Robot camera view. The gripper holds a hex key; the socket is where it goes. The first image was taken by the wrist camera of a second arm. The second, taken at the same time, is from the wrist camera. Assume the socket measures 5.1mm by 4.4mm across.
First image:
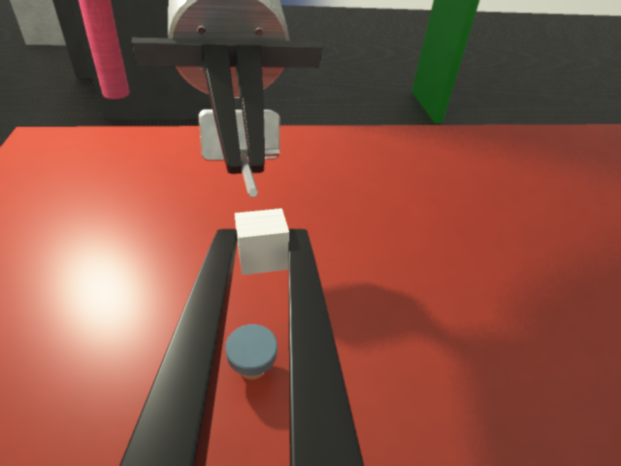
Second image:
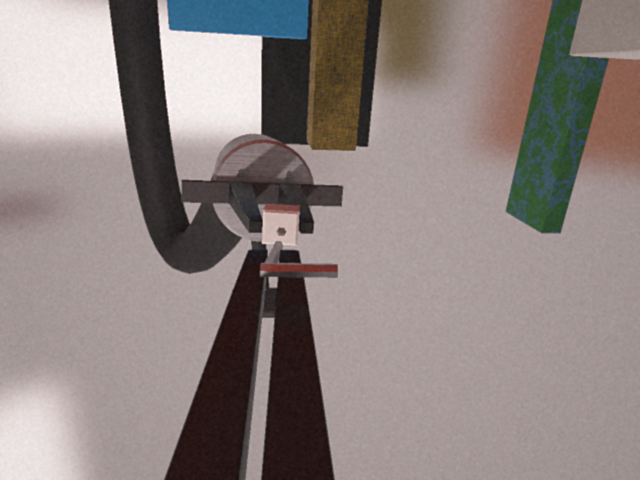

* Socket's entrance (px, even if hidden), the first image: [260, 224]
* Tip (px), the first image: [253, 193]
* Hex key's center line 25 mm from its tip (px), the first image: [247, 173]
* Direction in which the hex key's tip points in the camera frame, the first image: [0.20, 0.46, -0.87]
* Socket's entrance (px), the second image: [281, 231]
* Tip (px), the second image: [278, 245]
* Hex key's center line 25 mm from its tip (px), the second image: [275, 253]
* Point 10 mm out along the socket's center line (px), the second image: [280, 237]
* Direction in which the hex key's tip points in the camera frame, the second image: [-0.02, -0.12, 0.99]
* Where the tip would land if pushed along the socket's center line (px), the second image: [281, 231]
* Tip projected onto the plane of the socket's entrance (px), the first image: [260, 224]
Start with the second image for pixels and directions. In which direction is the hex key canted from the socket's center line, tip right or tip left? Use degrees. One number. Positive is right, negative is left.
-1
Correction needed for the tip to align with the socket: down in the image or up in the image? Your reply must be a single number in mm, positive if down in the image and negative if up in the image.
0
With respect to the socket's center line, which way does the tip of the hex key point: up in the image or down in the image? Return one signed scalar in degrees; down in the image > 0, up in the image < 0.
+9
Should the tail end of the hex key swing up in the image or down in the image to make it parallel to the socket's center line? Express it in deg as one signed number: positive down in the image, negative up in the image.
+9
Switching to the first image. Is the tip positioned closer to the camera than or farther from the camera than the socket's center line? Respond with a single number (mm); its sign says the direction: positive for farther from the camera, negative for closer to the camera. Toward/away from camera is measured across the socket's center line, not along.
0
